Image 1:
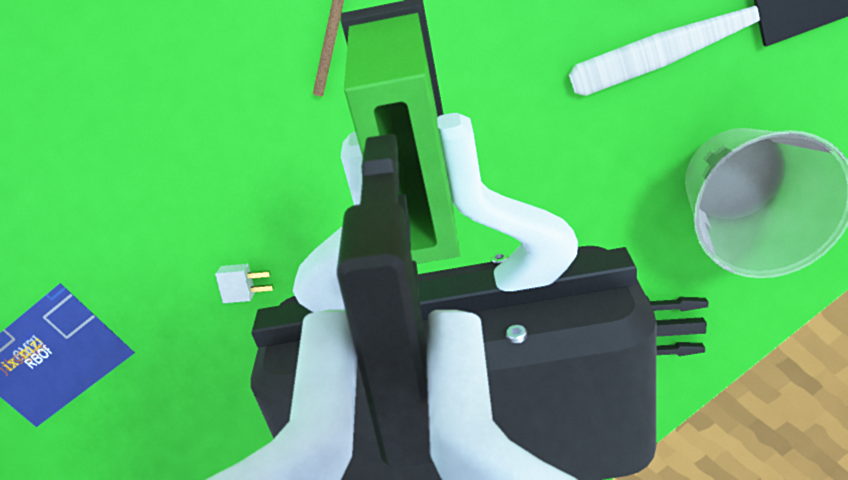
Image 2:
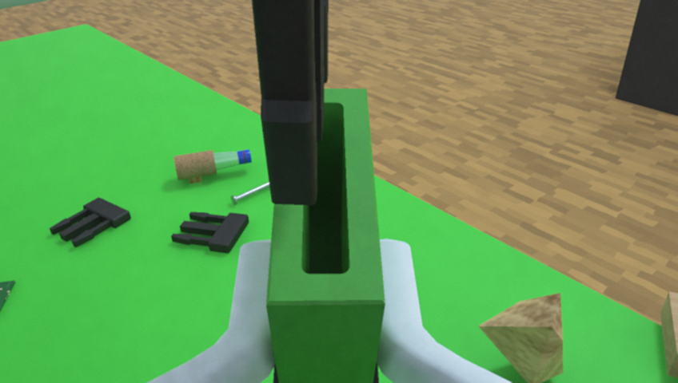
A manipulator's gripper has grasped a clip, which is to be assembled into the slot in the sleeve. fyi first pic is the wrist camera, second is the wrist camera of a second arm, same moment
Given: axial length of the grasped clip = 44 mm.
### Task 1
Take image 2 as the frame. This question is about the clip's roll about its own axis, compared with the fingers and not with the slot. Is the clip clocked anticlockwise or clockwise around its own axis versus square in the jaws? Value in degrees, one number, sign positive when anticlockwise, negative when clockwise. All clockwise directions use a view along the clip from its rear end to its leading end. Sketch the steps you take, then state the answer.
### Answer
Across its leading end, its midline runs from x=284, y=128 to x=322, y=129
Square in the fingers, that would run from x=285, y=126 to x=322, y=131
So it's rolled about 9° anticlockwise
Answer: +9

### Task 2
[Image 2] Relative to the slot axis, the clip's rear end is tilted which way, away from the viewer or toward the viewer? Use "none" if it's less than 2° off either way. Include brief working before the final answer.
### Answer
If it were straight, the clip would be seen about 48° from end-on
It's seen about 54° from end-on
Its rear end leans 54 - 48 = 6° away from the viewer, so its leading end points toward the viewer
Answer: away

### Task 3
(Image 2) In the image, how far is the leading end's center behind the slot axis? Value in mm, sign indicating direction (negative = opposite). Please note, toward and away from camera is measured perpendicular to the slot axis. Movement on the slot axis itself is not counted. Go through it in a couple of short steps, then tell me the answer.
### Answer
Image 2: leading end at x=303, y=128, slot at x=325, y=176
Image 1: leading end at x=393, y=209, slot at x=407, y=182
Let g be the gap along the axis, d the offset away from image 2's camera, and s the offset to the right in image 2
s ≈ -2.9 mm
In image 2 it looks 6.6 mm out along the axis: 0.68 g + 0.73 d + 0.02 s = 6.6
In image 1 it looks 5.0 mm out along the axis: 0.55 g - 0.82 d - 0.14 s = 5.0
Solving: g = 9.2 mm, d = 0.6 mm
Answer: +0.6

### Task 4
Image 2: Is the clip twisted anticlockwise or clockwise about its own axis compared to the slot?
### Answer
clockwise

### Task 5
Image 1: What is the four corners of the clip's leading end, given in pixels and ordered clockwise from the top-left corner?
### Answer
x=365, y=137, x=395, y=133, x=418, y=273, x=391, y=277

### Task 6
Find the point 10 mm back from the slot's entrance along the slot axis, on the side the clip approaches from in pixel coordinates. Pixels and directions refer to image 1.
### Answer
x=409, y=211

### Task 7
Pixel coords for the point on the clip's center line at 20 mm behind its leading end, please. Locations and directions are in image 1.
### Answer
x=392, y=272

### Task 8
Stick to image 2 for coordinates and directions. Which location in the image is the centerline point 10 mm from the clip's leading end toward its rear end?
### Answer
x=301, y=64

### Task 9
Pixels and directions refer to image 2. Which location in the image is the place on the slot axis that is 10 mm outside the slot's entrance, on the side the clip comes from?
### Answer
x=325, y=126

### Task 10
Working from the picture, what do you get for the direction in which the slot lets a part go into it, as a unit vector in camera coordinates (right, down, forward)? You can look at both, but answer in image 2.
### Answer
[-0.02, 0.66, 0.75]

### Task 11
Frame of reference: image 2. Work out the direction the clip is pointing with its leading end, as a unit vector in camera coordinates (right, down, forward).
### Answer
[-0.01, 0.73, 0.68]

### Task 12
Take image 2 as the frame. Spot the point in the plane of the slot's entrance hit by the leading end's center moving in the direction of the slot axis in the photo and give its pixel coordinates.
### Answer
x=305, y=174

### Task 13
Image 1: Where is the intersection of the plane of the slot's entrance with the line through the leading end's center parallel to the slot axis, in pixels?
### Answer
x=392, y=182

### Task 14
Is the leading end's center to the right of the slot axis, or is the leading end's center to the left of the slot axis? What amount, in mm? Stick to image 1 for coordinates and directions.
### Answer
left, 3.0 mm

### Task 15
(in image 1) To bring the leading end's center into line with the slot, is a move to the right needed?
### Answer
yes
